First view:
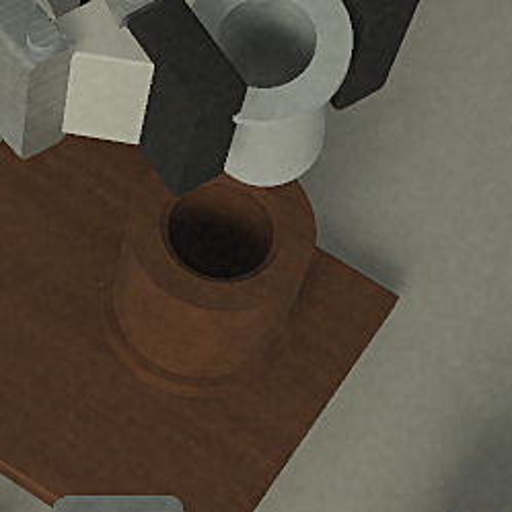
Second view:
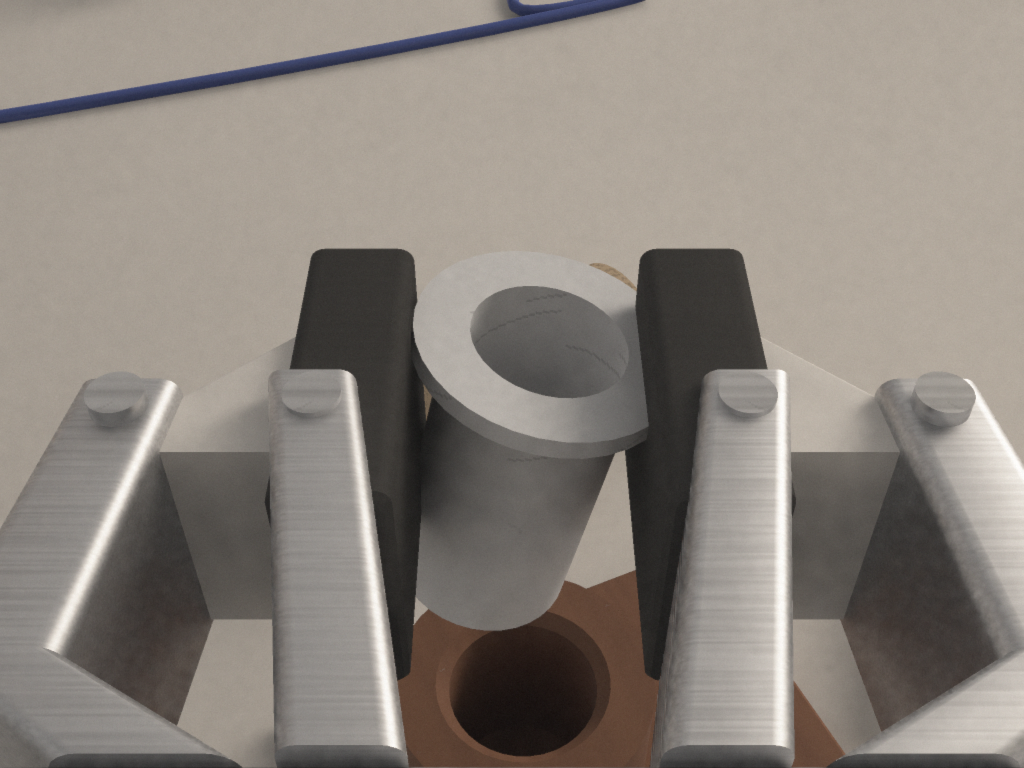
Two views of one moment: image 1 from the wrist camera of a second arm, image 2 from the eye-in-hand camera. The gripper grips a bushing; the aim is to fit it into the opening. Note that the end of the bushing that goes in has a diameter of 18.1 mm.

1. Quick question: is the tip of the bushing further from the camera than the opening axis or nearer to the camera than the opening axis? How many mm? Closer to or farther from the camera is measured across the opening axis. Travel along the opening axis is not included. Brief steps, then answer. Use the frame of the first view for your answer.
The first view: bottom at (266, 133), opening at (222, 226)
The second view: bottom at (481, 558), opening at (523, 681)
Let g be the gap along the axis, d the offset away from the first view's camera, and s the offset to the right in the first view
s ≈ 2.3 mm
In the first view it looks 16.0 mm out along the axis: 0.48 g + 0.88 d - 0.01 s = 16.0
In the second view it looks 12.7 mm out along the axis: 0.52 g - 0.57 d + 0.64 s = 12.7
Solving: g = 26.0 mm, d = 4.0 mm
Answer: Further, 4.0 mm

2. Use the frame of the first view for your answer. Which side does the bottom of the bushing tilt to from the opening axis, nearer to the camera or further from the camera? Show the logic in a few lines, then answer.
If it were straight, the bushing would be seen about 32° from end-on
It's seen about 23° from end-on
Its top leans 32 - 23 = 9° nearer to the camera, so its bottom points further from the camera
Answer: Further

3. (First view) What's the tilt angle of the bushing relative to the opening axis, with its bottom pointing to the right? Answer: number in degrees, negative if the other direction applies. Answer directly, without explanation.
7

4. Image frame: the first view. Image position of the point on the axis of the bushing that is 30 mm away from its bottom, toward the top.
(265, 48)

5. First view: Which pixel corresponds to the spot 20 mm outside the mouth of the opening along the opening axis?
(240, 168)

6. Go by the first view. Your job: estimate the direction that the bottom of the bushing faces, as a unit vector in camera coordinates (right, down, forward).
[0.16, 0.23, 0.96]

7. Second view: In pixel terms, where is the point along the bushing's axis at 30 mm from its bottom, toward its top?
(544, 357)

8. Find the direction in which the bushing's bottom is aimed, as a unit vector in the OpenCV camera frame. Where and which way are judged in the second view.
[-0.20, 0.70, 0.68]

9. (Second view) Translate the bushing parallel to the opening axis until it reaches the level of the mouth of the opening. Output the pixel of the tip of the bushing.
(485, 687)

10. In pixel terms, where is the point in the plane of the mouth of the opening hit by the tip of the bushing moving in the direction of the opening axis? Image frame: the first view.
(241, 210)

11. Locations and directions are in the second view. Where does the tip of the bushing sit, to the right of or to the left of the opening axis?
Left

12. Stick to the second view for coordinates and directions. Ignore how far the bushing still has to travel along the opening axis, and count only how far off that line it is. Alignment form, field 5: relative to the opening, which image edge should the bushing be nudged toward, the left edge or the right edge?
Right edge
